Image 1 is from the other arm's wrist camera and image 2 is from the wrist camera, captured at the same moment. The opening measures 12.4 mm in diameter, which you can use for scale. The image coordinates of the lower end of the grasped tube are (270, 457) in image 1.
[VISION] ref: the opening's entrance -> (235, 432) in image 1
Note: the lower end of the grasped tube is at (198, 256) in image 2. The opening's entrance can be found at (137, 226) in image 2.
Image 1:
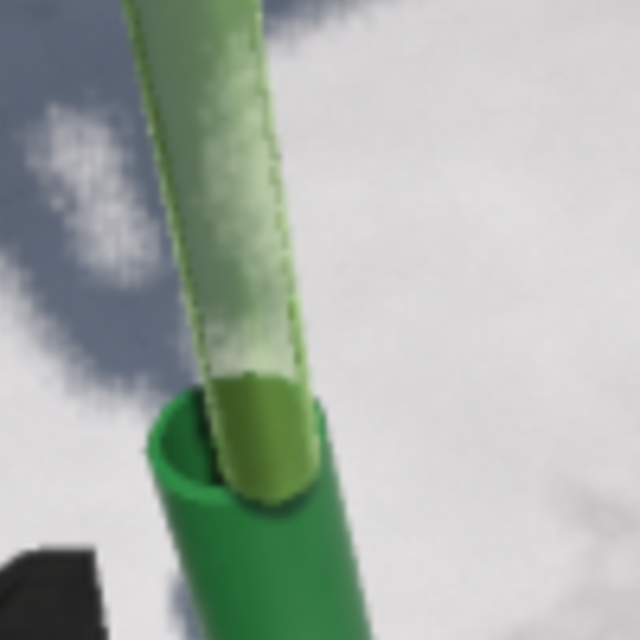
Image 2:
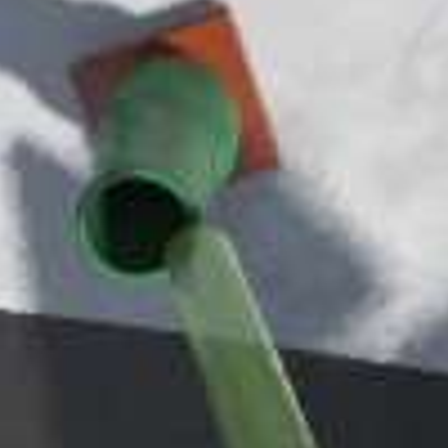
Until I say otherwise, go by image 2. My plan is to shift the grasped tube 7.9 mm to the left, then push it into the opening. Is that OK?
No. Swing the grasped tube's rear end 13° to the left and 3° nearer to the camera, pivoting on its tip. Then make that move, and slide it straight in.
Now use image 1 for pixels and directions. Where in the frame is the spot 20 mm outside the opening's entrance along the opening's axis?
(185, 242)
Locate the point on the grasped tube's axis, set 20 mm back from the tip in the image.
(243, 306)
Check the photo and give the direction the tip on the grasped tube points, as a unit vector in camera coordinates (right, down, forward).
[-0.01, 0.44, 0.90]
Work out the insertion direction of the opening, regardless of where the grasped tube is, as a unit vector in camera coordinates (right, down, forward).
[0.09, 0.63, 0.78]
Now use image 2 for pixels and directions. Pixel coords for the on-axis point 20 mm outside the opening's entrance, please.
(118, 282)
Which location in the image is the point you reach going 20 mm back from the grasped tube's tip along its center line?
(226, 332)
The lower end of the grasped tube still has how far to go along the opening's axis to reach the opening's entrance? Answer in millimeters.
3.7 mm
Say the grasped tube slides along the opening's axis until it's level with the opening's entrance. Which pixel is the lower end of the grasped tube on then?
(200, 247)
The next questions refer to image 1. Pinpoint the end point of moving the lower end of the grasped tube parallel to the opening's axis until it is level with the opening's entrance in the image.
(278, 490)
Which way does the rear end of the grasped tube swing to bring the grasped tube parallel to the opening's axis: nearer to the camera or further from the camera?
further
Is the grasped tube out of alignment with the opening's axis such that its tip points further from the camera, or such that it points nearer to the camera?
further
